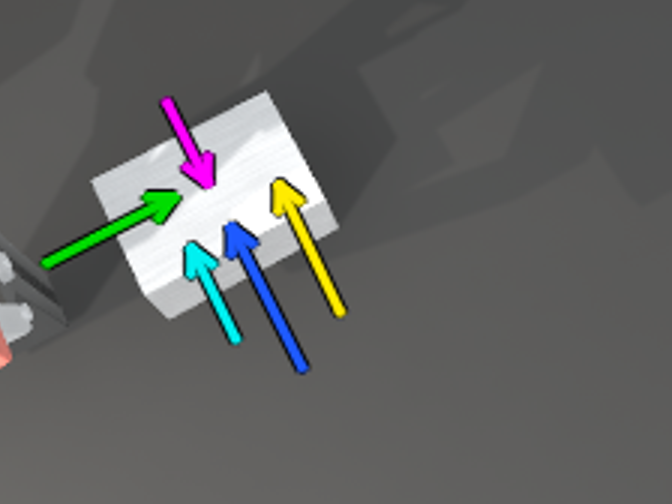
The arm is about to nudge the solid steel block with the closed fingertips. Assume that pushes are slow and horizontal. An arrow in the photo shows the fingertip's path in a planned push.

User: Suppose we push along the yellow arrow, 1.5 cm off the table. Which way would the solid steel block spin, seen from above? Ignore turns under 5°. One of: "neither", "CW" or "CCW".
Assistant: CCW
